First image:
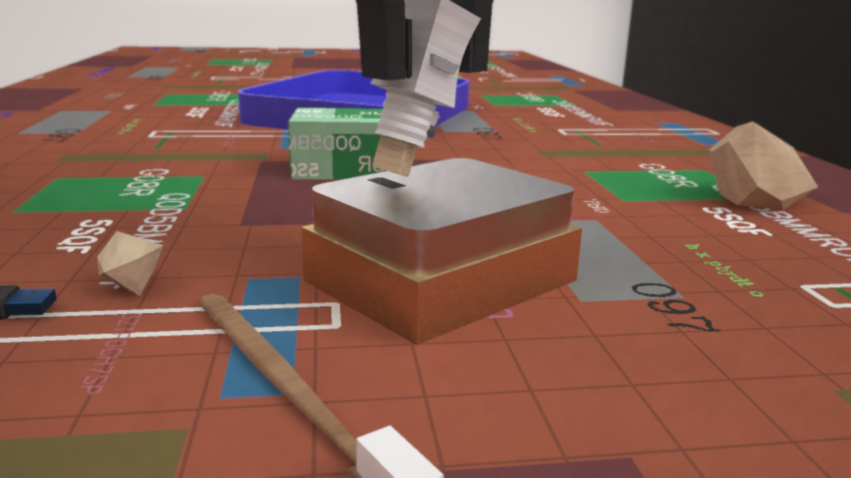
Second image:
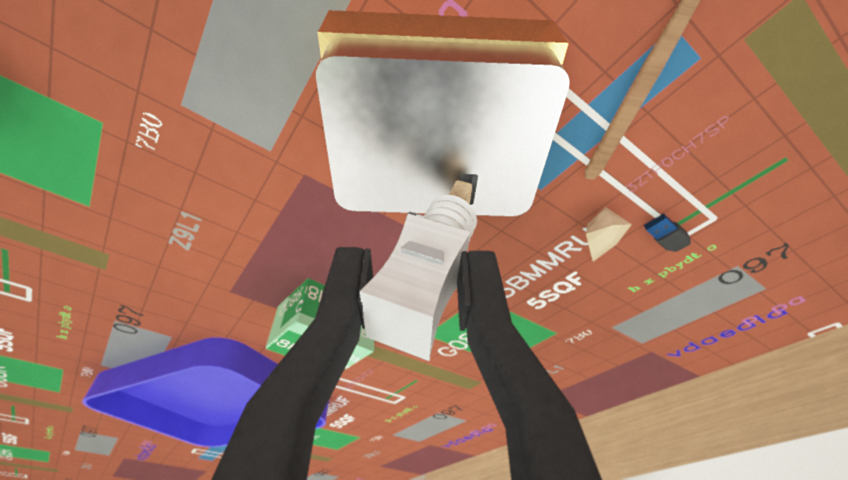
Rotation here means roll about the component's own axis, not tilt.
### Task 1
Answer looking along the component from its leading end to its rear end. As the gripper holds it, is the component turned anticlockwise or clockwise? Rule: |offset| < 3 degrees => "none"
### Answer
none

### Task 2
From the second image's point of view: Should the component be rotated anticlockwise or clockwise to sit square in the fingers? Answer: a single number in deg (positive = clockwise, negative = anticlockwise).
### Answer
0
